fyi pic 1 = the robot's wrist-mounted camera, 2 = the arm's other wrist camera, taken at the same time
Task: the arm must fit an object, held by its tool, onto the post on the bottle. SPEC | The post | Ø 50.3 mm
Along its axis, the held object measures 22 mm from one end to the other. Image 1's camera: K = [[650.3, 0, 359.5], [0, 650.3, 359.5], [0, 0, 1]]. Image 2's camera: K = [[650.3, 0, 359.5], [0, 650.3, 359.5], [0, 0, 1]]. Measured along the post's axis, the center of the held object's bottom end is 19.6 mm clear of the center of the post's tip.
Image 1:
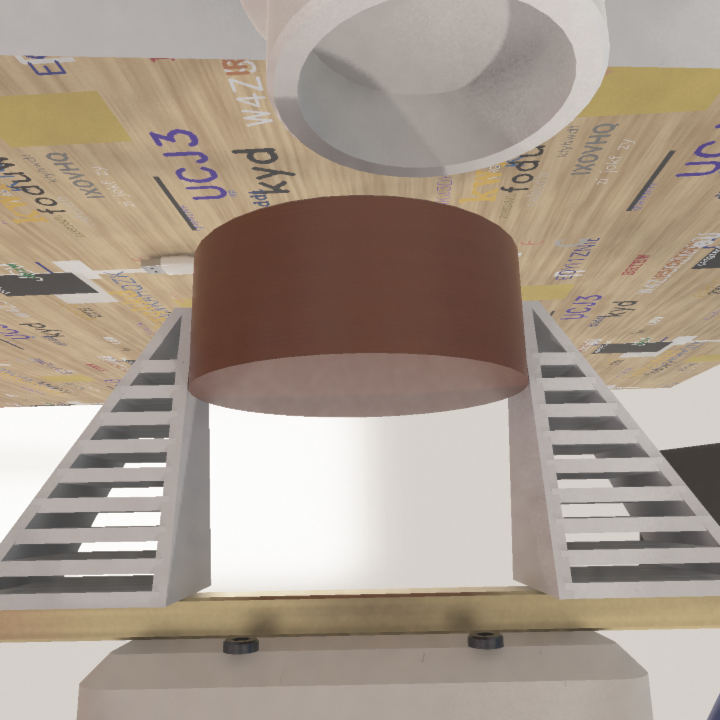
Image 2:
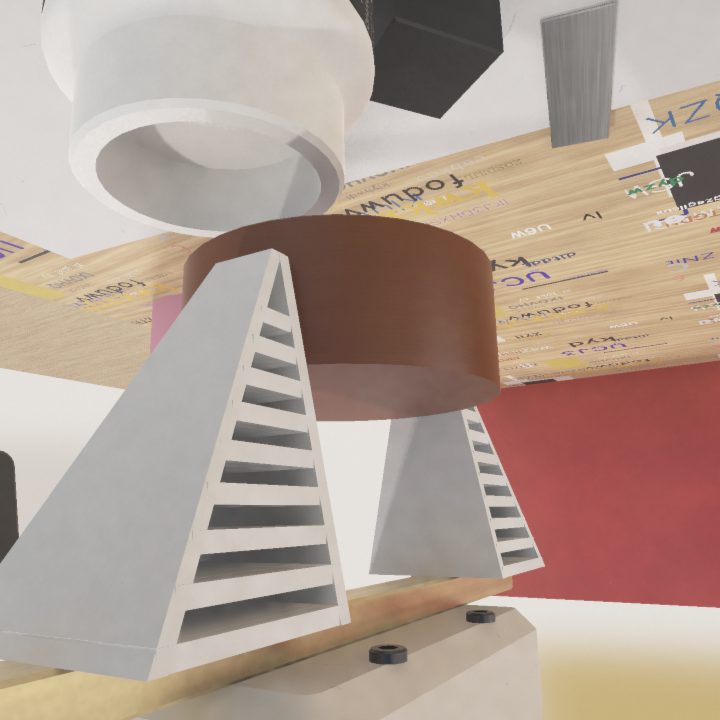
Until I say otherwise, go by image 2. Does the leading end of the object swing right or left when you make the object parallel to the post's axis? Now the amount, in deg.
0°
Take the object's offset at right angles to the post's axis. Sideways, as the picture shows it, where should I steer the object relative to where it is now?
Further left
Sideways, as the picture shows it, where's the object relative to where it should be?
Too far right
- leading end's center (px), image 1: (356, 269)
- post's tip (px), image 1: (433, 96)
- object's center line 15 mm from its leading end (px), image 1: (357, 353)
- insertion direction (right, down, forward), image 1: [-0.02, -0.97, 0.23]
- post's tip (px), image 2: (212, 185)
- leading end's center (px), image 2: (338, 281)
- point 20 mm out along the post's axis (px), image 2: (208, 285)
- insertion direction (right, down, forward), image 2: [-0.02, -0.97, 0.23]
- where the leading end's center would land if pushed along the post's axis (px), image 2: (337, 183)
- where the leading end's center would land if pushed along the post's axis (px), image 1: (354, 168)
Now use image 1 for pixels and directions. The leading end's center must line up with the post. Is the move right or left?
right
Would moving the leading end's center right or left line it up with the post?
right
